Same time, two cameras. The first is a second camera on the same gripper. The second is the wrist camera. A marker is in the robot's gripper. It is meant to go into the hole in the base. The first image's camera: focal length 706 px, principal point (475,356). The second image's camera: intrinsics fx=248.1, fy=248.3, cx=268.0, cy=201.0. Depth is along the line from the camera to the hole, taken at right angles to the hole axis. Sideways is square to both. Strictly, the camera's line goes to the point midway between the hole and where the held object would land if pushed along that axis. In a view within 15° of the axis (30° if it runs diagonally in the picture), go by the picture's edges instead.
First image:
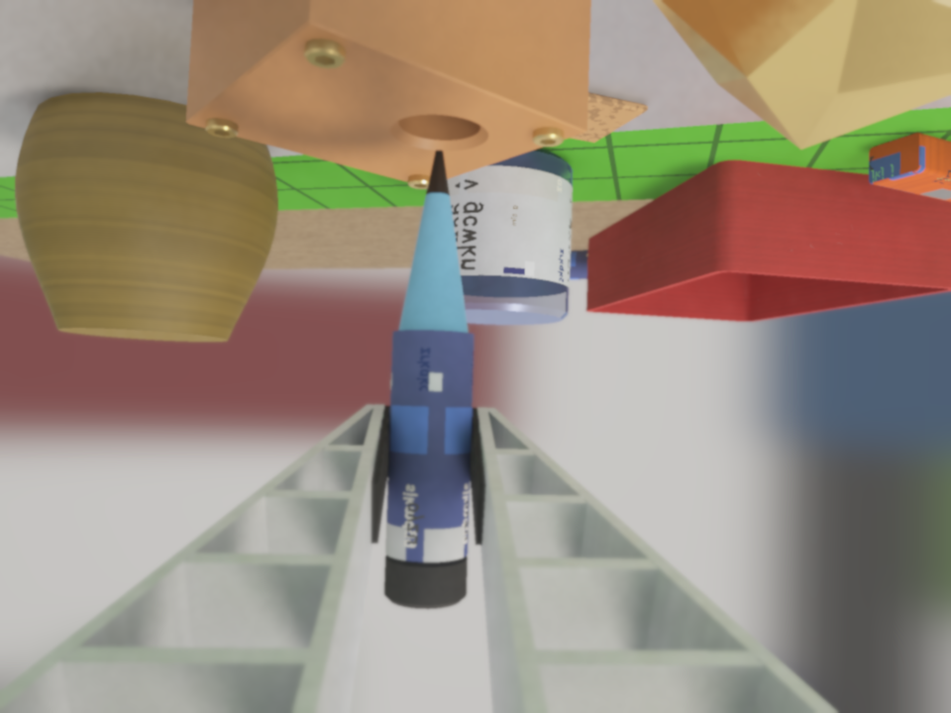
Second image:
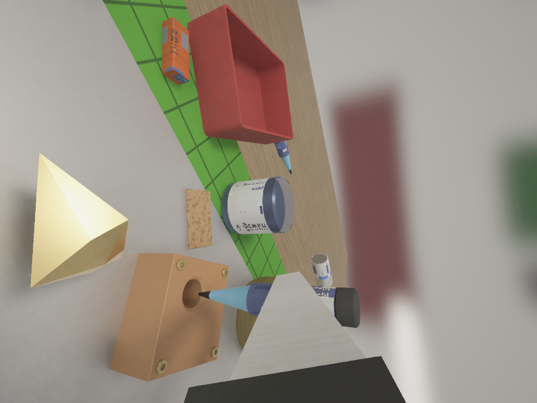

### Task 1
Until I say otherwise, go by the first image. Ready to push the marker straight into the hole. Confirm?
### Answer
Yes. It's lined up and straight, so slide it straight in.
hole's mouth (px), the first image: (439,133)
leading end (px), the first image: (439,151)
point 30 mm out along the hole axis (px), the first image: (433,278)
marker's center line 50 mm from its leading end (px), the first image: (431,394)
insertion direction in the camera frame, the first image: [0.04, -1.00, 0.05]
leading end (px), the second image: (199,294)
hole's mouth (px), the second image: (194,293)
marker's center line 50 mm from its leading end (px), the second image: (275,300)
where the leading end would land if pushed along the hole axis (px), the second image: (194,293)
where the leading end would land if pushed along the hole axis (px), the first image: (440,133)
